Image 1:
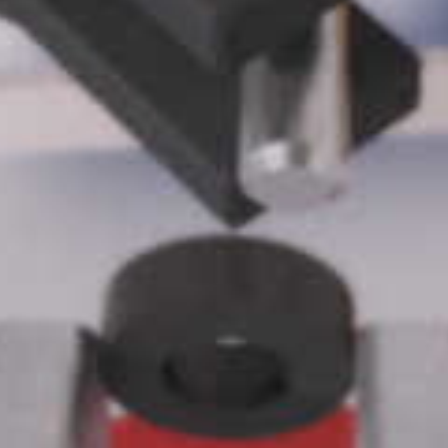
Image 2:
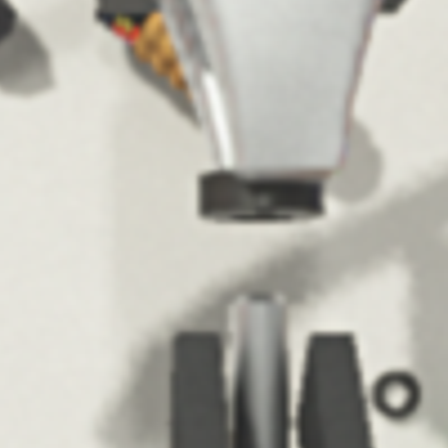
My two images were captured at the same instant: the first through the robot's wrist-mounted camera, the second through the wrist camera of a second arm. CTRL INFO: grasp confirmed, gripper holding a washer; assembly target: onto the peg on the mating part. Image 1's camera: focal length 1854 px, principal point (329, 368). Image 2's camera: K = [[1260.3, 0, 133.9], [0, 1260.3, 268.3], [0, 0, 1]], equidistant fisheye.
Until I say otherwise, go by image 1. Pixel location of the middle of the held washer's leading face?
(229, 306)
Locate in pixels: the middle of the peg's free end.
(293, 190)
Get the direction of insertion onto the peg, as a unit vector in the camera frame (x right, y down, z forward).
[0.00, -0.84, 0.54]
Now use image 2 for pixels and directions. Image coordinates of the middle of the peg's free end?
(260, 295)
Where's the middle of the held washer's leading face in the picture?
(261, 217)
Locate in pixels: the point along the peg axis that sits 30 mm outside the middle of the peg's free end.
(255, 44)
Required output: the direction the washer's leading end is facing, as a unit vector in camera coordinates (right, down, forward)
[0.01, 1.00, -0.08]
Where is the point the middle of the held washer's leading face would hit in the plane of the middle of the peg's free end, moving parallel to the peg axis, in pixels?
(262, 293)
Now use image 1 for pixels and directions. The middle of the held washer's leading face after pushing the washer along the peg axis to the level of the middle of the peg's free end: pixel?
(233, 188)
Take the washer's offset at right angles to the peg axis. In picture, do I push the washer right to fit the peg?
Yes
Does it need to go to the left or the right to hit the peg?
right
